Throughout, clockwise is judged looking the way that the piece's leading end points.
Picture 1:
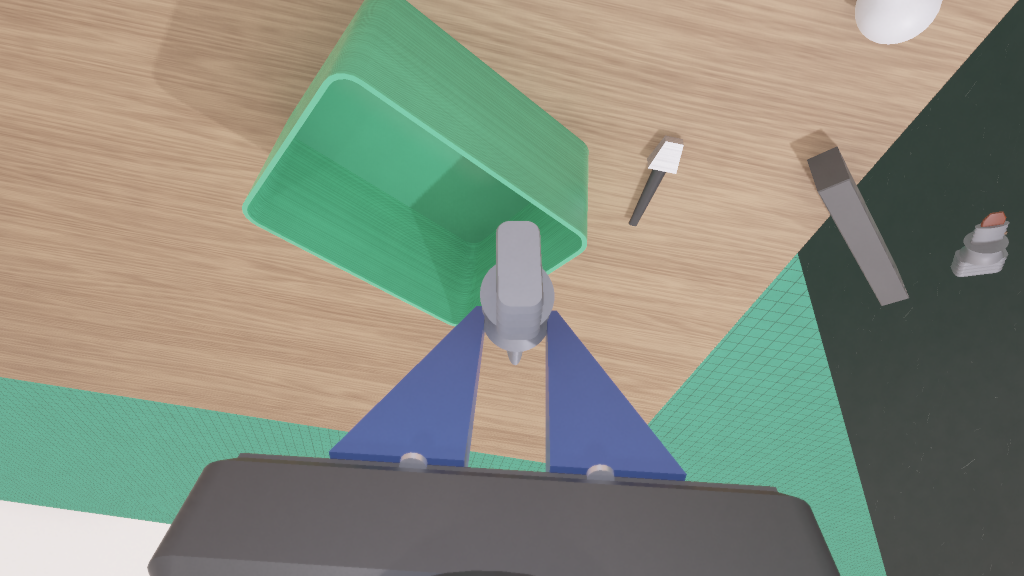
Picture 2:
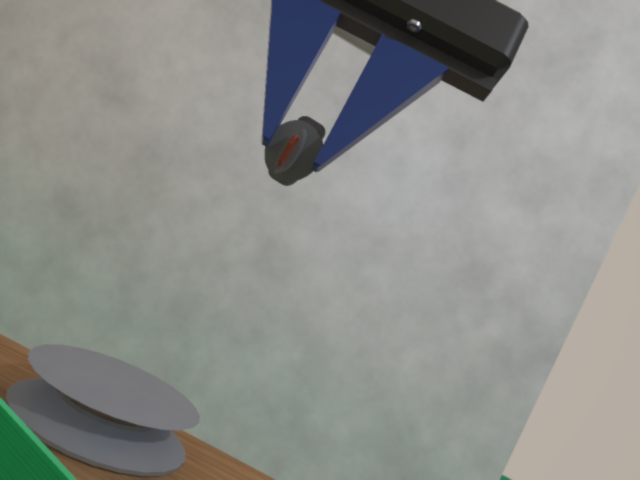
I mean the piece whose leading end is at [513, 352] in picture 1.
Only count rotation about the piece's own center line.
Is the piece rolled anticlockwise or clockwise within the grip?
Anticlockwise
